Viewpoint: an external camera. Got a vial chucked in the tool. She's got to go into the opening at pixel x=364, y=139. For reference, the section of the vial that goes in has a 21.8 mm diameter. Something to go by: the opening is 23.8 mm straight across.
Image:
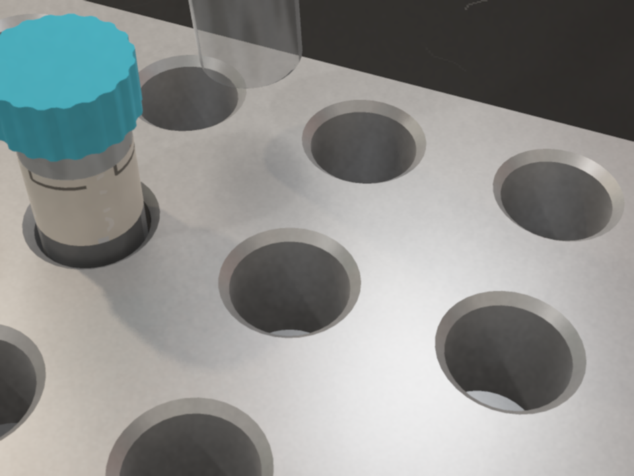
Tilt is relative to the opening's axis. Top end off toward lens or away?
toward

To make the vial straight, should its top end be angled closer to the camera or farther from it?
It should be angled farther from the camera.

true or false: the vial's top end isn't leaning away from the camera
true

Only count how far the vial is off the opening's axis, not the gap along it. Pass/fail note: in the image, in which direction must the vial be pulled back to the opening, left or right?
Right

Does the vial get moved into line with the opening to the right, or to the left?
right

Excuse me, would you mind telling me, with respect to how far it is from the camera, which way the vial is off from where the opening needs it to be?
Too far from the camera

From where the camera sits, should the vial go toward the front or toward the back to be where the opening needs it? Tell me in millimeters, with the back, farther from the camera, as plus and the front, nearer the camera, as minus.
-4.0 mm

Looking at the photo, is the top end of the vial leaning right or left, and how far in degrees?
Left, 4°

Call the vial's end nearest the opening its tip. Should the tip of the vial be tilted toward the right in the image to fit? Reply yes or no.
no

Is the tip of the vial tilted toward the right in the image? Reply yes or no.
yes
